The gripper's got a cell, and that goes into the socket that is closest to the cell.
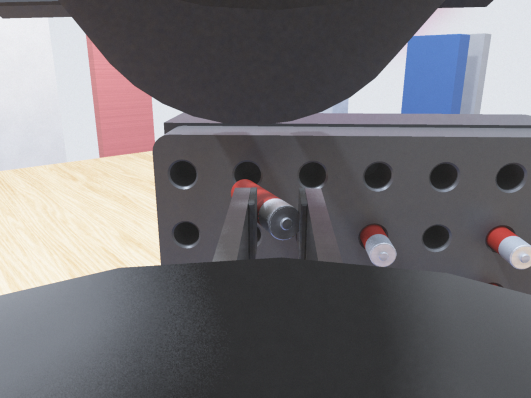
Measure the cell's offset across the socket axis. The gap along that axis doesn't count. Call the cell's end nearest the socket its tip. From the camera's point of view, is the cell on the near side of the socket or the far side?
The far side.
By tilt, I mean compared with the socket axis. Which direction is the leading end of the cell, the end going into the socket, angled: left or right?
left
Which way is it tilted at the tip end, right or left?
left
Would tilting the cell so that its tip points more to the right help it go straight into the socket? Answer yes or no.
yes
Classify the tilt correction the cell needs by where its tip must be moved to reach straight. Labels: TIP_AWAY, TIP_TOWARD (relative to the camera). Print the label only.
TIP_TOWARD
